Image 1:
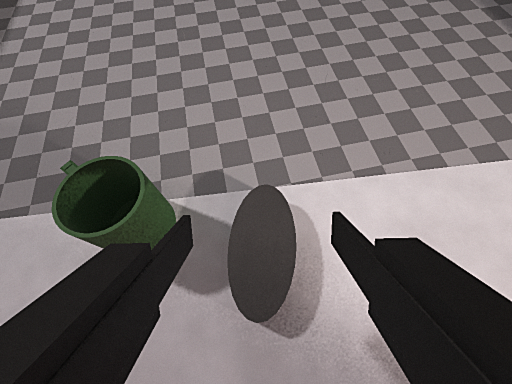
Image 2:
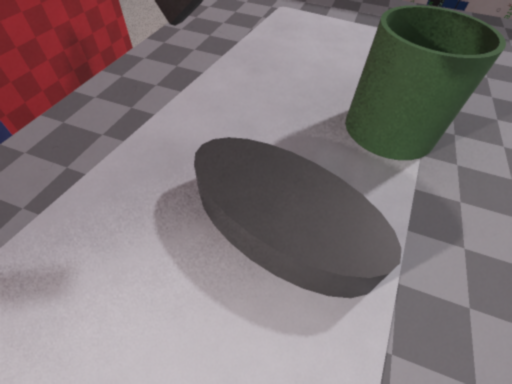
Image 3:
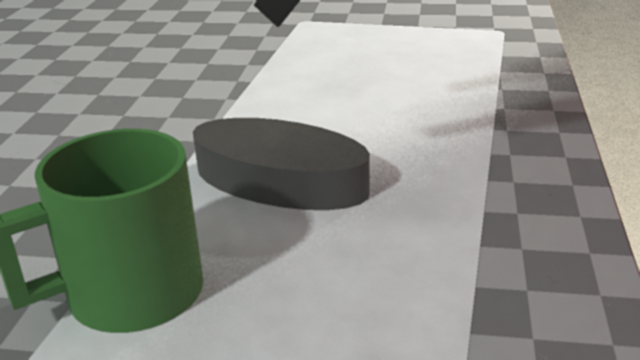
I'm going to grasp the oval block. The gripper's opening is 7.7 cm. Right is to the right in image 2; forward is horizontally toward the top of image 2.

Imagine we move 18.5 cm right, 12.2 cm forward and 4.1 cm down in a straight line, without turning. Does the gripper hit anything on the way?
No.
